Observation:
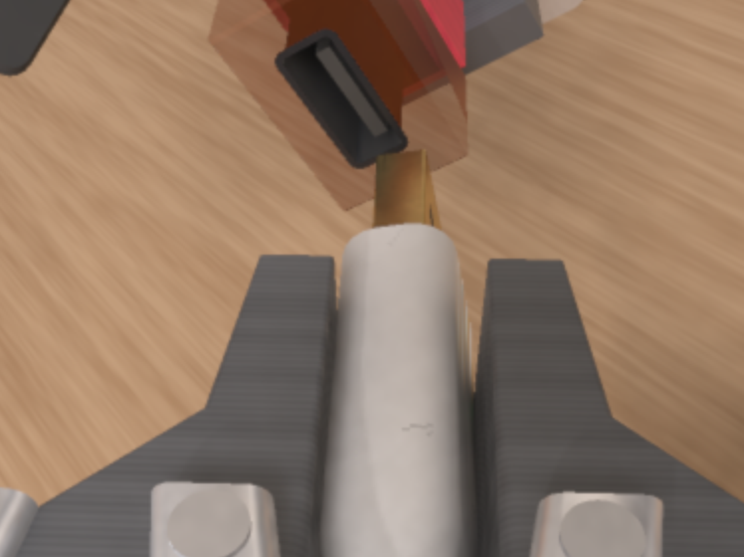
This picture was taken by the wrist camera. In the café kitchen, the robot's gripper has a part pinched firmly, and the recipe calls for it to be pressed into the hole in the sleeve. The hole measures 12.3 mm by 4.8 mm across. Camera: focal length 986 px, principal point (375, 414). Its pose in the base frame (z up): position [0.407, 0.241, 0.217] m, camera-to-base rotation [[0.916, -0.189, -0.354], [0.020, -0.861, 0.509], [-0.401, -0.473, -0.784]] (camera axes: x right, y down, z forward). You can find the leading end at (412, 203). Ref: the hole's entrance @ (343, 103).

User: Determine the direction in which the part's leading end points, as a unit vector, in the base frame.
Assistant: [-0.03, 0.99, -0.12]

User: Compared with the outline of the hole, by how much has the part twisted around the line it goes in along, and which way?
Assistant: Clockwise, 20°.

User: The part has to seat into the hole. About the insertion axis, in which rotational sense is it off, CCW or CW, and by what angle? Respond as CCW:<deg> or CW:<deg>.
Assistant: CW:20

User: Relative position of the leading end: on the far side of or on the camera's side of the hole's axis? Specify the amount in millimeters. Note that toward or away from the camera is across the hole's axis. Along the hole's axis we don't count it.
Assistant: 9 mm to the far side

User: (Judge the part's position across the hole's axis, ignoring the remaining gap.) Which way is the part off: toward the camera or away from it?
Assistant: Away from the camera, 9 mm.

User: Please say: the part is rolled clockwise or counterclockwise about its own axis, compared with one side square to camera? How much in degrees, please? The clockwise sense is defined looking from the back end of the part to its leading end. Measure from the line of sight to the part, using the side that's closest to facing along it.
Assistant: 11° counterclockwise

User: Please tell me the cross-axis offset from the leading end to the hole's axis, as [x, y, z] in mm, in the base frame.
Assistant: [-2.3, 1.3, 10.5]

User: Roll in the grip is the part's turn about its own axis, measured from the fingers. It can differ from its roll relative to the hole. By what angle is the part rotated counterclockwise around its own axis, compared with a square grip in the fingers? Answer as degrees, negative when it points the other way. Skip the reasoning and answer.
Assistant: 11

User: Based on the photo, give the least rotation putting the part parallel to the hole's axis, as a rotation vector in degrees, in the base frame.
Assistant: [0, 0, 0]

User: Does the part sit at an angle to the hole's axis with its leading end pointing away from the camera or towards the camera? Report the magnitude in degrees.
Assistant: 0°

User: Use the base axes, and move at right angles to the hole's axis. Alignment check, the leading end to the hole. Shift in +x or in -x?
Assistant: -x
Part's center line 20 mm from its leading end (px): (408, 367)
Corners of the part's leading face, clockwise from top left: (375, 154), (426, 147), (445, 248), (400, 253)
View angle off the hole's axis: 35°
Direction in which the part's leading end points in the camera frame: [0.04, -0.79, 0.61]
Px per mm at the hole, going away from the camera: 9.9
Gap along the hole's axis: 3 mm
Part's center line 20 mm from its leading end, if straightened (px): (408, 366)
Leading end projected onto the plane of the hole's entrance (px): (412, 185)
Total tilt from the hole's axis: 0°
